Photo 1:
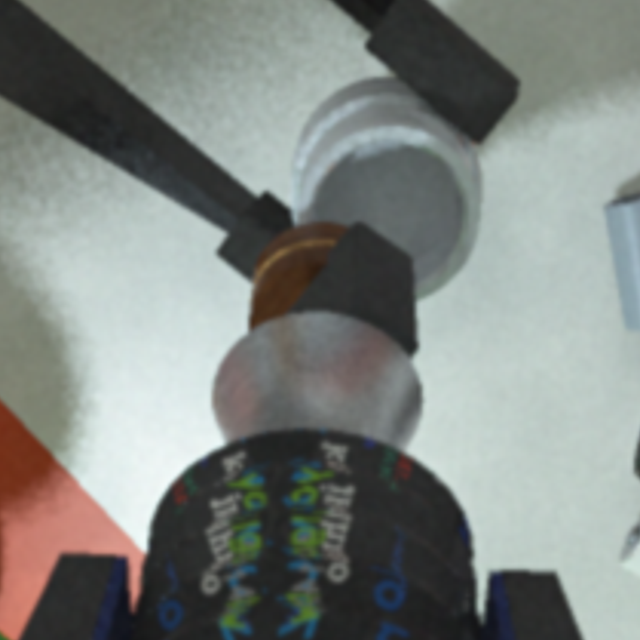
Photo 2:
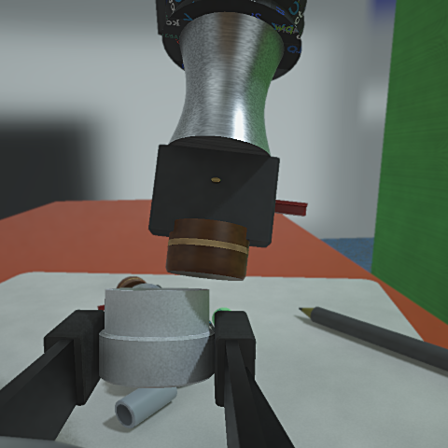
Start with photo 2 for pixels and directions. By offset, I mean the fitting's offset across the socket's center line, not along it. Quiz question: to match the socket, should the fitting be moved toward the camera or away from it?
Away from it

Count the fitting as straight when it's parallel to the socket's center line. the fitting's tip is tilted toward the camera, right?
yes

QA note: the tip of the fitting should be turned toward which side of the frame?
Right

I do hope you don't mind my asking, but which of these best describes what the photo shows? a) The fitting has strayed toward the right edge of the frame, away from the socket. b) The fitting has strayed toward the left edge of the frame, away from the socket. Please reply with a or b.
a

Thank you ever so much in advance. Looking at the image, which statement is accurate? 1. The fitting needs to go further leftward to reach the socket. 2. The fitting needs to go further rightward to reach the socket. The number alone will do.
1
